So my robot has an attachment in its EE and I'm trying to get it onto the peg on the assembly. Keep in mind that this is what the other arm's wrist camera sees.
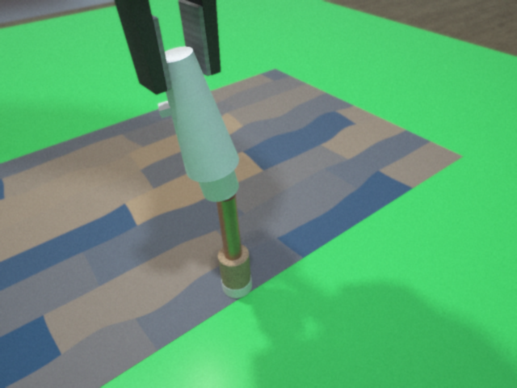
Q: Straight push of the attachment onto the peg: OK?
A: No. Tilt the attachment's top 9° to the right, pivoting on its leading end. Move the attachment 2 mm to the right. Then guide it straight on.
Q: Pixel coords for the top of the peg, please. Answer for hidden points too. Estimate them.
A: (225,194)
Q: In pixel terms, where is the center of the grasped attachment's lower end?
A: (221,189)
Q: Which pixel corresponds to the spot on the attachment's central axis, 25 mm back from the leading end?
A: (207,150)
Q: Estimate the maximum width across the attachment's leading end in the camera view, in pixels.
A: 37 px
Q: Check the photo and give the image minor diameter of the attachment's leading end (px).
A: 23 px
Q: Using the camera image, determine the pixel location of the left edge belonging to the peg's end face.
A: (215,196)
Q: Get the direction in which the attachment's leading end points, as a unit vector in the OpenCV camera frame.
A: [0.19, 0.74, 0.64]
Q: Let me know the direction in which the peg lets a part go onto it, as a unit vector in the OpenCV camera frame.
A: [0.04, 0.78, 0.63]
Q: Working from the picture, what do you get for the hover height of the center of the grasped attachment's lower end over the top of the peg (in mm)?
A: 4 mm
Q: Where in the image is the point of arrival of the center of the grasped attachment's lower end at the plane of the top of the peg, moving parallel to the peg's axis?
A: (221,195)
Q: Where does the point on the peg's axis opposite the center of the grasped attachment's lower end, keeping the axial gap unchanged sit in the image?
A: (224,188)
